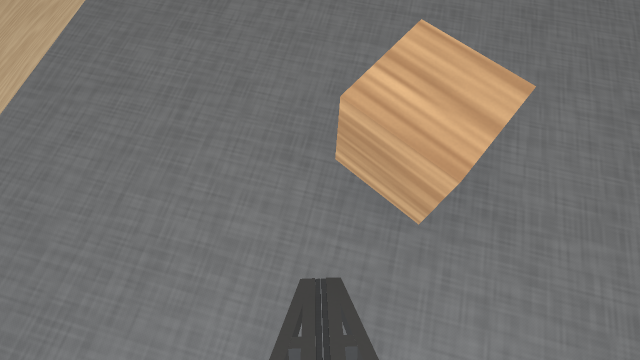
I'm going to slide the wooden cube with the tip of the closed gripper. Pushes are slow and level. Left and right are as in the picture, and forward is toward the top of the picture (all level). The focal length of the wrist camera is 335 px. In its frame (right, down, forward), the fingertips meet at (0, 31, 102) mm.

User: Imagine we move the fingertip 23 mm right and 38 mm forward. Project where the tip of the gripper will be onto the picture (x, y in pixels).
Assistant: (387, 169)

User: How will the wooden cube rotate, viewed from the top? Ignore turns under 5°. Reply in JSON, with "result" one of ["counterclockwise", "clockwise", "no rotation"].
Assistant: {"result": "no rotation"}
